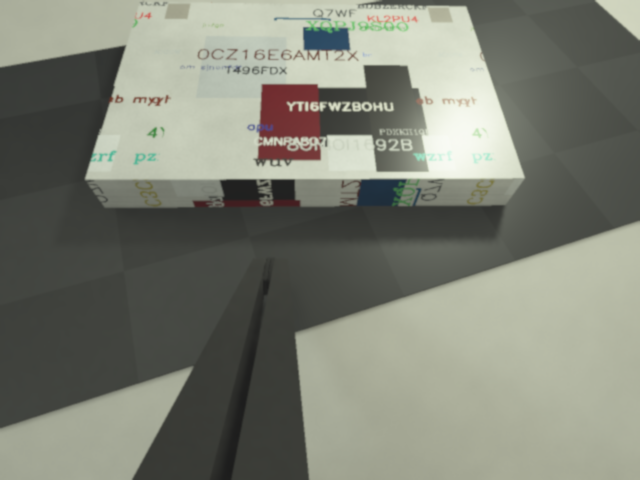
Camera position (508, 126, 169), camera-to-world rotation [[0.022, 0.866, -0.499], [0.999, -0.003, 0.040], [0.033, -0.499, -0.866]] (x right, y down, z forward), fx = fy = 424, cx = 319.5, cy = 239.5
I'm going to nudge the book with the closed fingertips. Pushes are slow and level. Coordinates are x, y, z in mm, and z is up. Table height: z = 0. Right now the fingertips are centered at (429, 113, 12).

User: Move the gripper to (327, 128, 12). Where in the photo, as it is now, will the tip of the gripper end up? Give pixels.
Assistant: (307, 93)

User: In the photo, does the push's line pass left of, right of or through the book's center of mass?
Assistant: Through it

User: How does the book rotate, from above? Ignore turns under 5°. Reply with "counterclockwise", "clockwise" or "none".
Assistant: none

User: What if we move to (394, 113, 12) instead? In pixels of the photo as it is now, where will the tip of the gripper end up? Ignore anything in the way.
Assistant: (273, 195)

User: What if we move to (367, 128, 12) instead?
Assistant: (308, 149)

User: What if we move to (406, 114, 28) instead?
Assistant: (273, 195)

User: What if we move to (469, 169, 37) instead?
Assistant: (436, 339)
